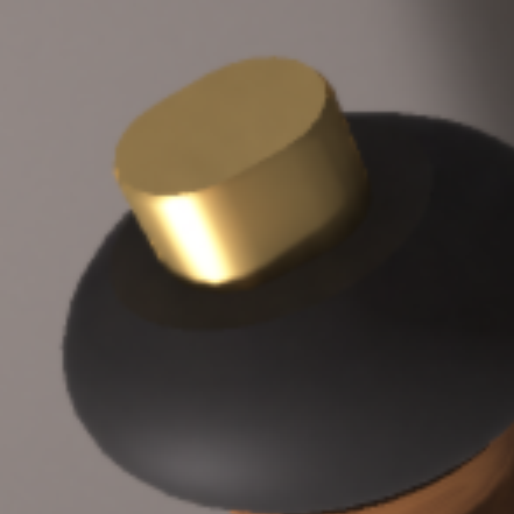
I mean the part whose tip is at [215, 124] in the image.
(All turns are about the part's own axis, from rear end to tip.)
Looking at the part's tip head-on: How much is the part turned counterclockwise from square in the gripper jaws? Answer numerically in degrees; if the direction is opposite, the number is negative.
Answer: 25

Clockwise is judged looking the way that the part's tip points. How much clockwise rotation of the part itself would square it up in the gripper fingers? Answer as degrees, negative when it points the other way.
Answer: -25
